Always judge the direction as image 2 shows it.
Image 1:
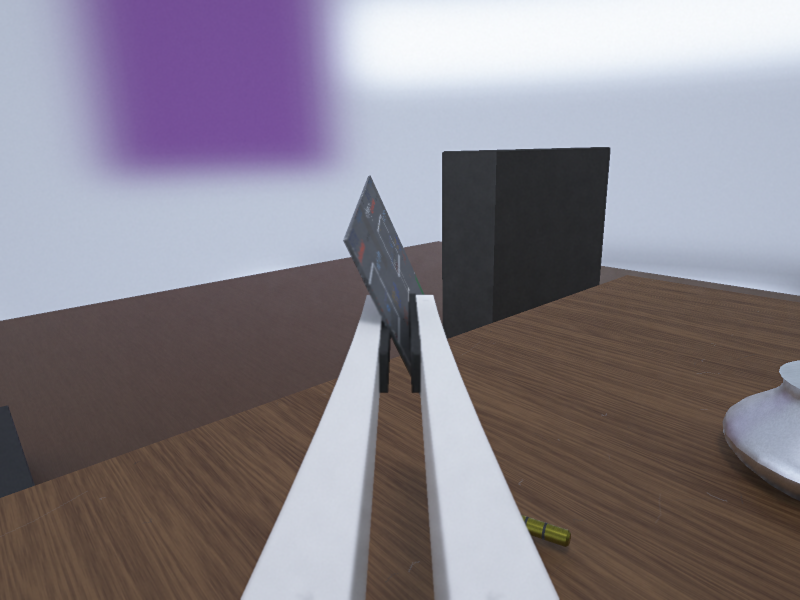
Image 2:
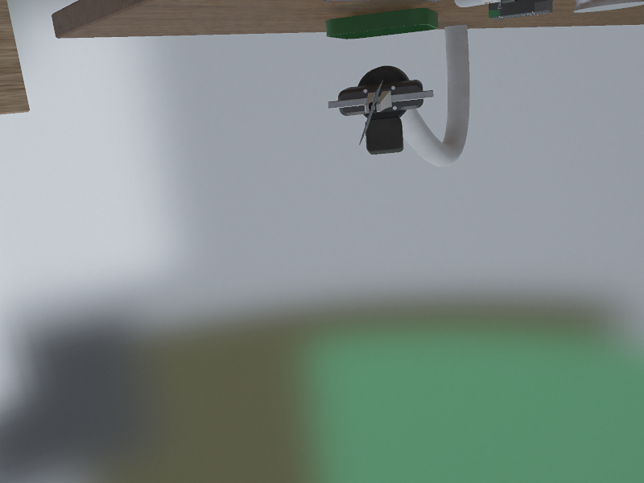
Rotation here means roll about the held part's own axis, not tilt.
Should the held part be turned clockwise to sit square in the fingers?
No
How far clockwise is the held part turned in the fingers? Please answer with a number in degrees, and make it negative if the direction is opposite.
24
